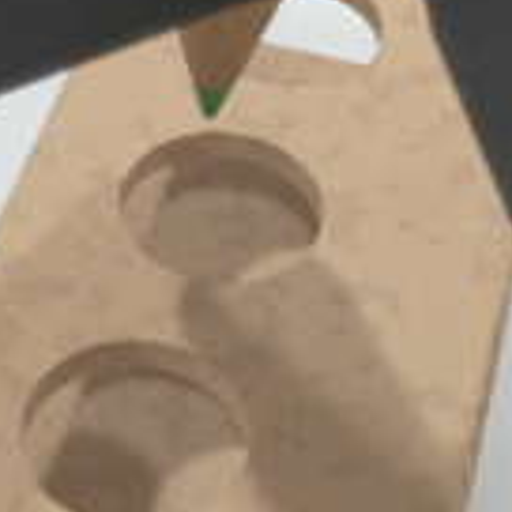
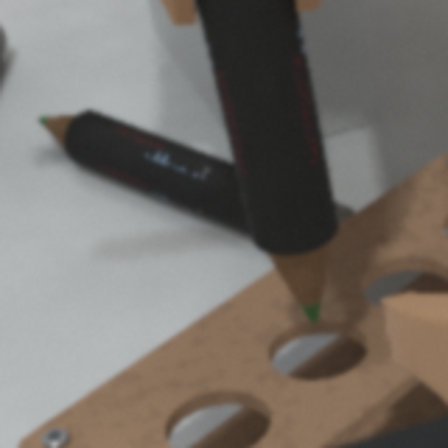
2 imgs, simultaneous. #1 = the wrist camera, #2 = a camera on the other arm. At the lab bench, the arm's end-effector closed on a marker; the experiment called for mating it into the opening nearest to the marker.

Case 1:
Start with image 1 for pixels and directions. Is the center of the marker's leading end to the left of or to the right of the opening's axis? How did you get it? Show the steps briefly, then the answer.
Leading end at x=209, y=112, opening at x=221, y=204
Gap along the axis ≈ 7.6 mm
Pushed straight in, it lands at x=204, y=183
Its miss has a component of 17.9 px left
Scale that way ≈ 12.63 px/mm
Offset = 17.9 / 12.63 = 1.4 mm
Answer: left
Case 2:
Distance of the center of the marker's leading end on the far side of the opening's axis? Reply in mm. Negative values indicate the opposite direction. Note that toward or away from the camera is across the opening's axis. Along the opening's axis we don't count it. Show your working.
Image 1: leading end at x=209, y=112, opening at x=221, y=204
Image 2: leading end at x=314, y=320, opening at x=318, y=349
Let g be the gap along the axis, d the offset away from image 1's camera, and s the offset to the right in image 1
s ≈ -1.4 mm
In image 1 it looks 6.9 mm out along the axis: 0.7 g + 0.72 d = 6.9
In image 2 it looks 4.6 mm out along the axis: 0.81 g - 0.49 d + 0.33 s = 4.6
Solving: g = 7.6 mm, d = 2.2 mm
Answer: 2.2
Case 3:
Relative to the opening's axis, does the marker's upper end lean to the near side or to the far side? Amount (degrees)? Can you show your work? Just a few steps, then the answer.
If it were straight, the marker would be seen about 47° from end-on
It's seen about 48° from end-on
Its upper end leans 48 - 47 = 1° to the far side, so its leading end points to the near side
Answer: far side, 1°
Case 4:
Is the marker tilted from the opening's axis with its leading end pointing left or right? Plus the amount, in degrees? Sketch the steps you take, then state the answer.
Leading end at x=209, y=112
10 mm back along its center line: x=221, y=12
If it were straight, that would be at x=214, y=14
The difference has a component of 6.7 px right
At about 13.28 px/mm, that's 6.7 / 13.28 = 0.5 mm
Its upper end leans asin(0.5 / 10) = 3° that way, so its leading end points left
Answer: left, 3°
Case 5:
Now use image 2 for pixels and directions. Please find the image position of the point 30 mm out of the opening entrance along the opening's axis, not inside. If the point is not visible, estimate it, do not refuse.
x=296, y=185
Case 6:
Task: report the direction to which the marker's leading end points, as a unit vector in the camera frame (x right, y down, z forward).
[0.11, 0.75, 0.66]
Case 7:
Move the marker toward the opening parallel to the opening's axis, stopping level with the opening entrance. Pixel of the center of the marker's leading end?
x=319, y=359
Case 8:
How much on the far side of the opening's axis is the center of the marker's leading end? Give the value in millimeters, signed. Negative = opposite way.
-2.6
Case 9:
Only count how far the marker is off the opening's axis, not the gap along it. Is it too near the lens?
Yes
